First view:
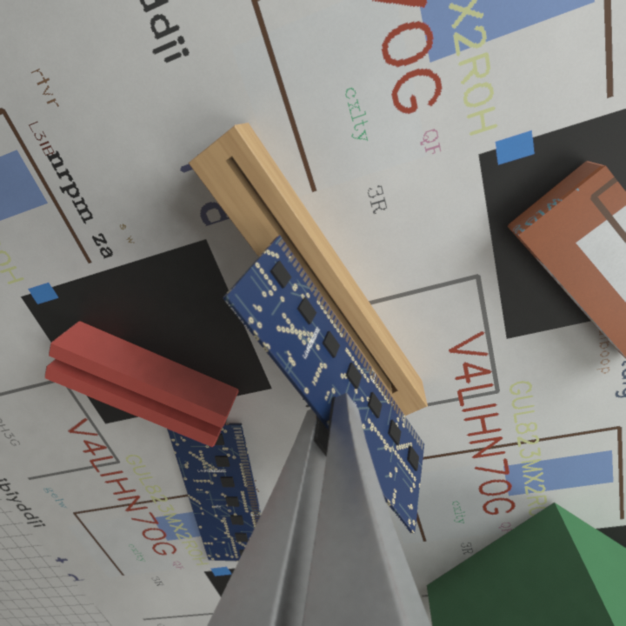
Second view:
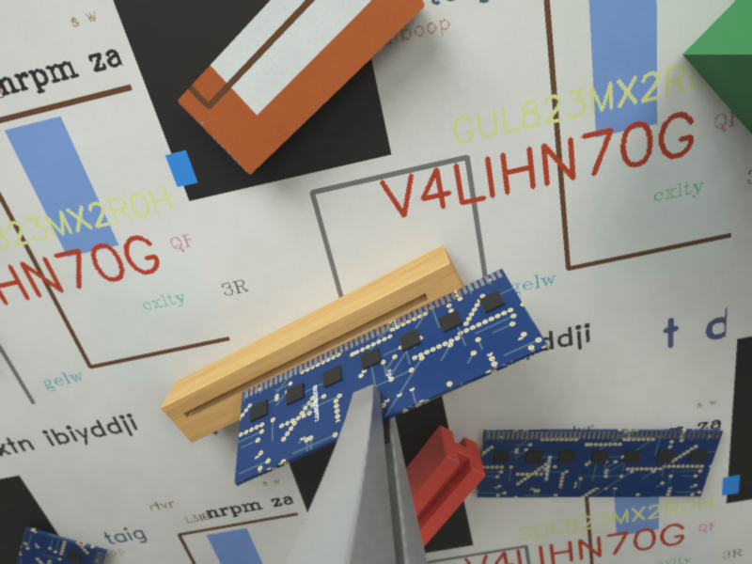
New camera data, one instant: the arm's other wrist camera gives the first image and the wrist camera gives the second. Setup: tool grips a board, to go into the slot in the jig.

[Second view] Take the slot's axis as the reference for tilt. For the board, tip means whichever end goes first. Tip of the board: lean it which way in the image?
Right
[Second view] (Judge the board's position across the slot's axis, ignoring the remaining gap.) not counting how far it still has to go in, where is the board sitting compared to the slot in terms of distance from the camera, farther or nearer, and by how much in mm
nearer, 14.8 mm
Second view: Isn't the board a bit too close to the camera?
Yes
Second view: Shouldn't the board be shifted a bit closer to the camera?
No
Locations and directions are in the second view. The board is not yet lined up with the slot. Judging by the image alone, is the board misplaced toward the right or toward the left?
Toward the right
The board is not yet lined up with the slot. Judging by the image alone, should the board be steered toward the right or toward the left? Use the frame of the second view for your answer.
Toward the left
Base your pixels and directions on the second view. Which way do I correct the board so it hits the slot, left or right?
left
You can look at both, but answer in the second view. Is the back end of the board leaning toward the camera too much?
No
